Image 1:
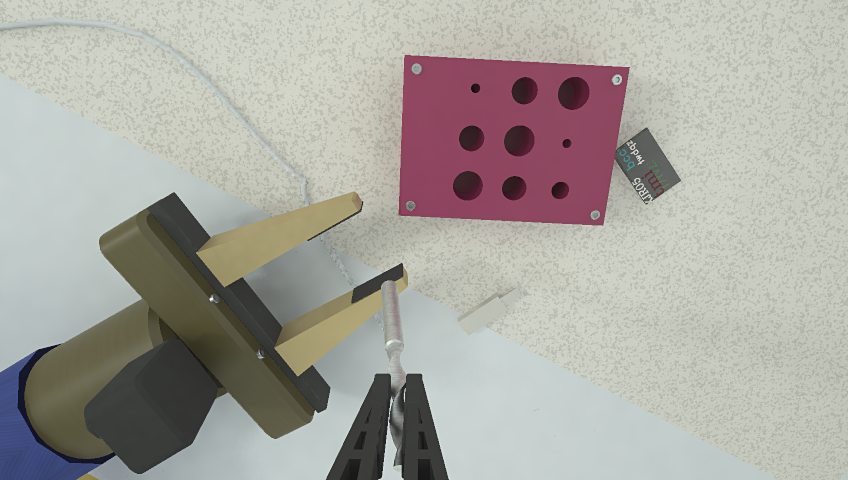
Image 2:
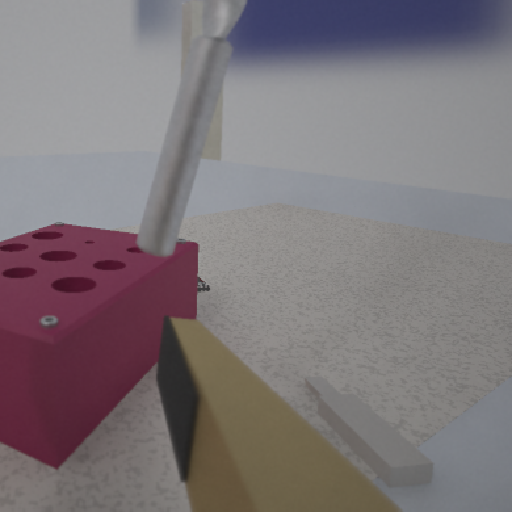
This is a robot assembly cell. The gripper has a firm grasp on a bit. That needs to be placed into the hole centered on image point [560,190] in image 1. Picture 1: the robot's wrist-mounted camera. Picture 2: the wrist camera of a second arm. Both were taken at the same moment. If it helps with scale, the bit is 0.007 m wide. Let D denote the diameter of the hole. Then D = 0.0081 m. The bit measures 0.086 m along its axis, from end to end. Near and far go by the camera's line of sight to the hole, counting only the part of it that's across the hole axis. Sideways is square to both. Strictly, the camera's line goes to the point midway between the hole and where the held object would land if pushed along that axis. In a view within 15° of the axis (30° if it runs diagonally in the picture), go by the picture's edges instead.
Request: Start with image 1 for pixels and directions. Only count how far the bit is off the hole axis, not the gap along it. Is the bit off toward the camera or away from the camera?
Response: away from the camera
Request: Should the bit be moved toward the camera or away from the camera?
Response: toward the camera
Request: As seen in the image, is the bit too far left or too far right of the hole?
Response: Too far left
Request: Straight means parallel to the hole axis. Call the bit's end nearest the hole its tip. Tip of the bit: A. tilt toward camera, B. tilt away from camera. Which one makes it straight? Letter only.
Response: B
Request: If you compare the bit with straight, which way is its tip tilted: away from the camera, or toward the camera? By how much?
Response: Toward the camera, 15 degrees
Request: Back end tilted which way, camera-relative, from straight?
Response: Away from the camera.
